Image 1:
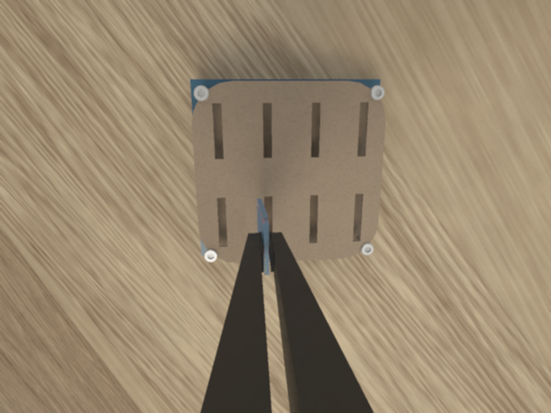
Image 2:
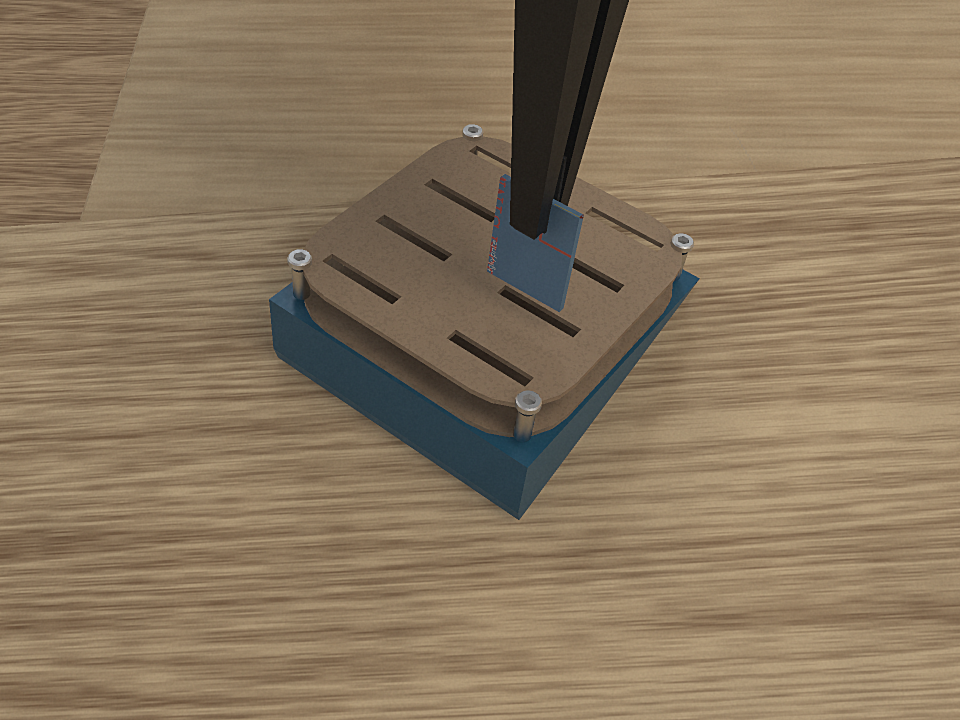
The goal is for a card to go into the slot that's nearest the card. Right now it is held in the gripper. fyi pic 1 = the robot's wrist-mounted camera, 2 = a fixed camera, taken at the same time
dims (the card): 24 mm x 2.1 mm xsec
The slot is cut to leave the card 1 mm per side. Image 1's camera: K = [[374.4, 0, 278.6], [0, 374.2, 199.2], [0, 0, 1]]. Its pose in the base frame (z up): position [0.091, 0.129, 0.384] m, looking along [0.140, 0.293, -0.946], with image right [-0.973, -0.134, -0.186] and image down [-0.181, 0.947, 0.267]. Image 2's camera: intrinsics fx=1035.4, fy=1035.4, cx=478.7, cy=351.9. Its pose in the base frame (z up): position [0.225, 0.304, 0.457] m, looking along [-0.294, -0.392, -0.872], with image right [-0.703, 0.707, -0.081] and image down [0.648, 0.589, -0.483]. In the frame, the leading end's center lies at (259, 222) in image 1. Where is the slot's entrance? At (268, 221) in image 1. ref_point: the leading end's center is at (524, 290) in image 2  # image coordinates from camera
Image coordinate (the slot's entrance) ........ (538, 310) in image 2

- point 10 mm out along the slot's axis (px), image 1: (269, 227)
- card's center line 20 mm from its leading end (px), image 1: (263, 237)
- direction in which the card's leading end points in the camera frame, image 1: [-0.14, -0.25, 0.96]
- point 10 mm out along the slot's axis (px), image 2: (543, 285)
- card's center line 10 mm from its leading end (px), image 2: (529, 262)
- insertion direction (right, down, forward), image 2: [-0.09, 0.67, 0.74]
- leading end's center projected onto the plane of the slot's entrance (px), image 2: (520, 315)
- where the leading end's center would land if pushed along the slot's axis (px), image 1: (258, 216)

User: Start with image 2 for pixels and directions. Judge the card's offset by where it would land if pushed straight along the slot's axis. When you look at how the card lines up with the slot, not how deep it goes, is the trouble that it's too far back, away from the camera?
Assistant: No

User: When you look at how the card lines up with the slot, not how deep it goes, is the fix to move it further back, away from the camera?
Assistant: Yes
